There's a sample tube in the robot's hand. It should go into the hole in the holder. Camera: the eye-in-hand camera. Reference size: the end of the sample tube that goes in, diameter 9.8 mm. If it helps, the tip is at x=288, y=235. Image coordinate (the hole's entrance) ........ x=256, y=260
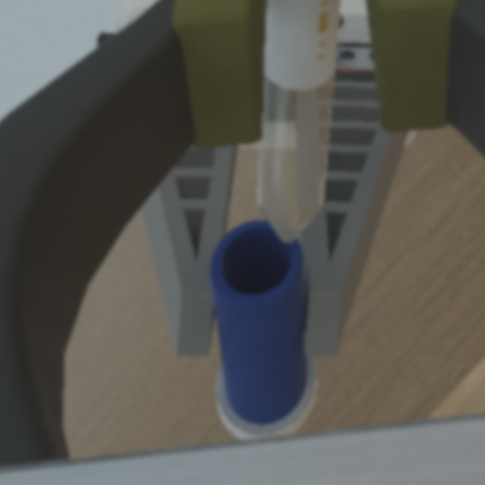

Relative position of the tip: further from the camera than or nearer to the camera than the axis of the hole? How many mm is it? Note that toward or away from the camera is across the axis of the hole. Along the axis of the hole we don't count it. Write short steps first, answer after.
Tip at x=288, y=235, hole at x=256, y=260
Gap along the axis ≈ 2.1 mm
Pushed straight in, it lands at x=288, y=244
Its miss has a component of 10.7 px further from the camera
Scale that way ≈ 6.09 px/mm
Offset = 10.7 / 6.09 = 1.8 mm
Answer: Further, 1.8 mm
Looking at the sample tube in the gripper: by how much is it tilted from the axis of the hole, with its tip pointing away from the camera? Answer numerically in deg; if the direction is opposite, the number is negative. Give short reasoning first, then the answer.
If it were straight, the sample tube would be seen about 35° from end-on
It's seen about 37° from end-on
Its tail end leans 37 - 35 = 2° further from the camera, so its tip points nearer to the camera
Answer: -2
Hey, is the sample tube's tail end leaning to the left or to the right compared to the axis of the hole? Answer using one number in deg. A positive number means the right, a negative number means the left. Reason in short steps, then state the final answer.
Tip at x=288, y=235
30 mm back along its center line: x=297, y=88
If it were straight, that would be at x=280, y=95
The difference has a component of 17.4 px to the right
At about 7.31 px/mm, that's 17.4 / 7.31 = 2.4 mm
Its tail end leans asin(2.4 / 30) = 5° that way, so its tip points to the left
Answer: 5
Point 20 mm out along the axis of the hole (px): x=248, y=171
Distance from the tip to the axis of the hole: 5.4 mm
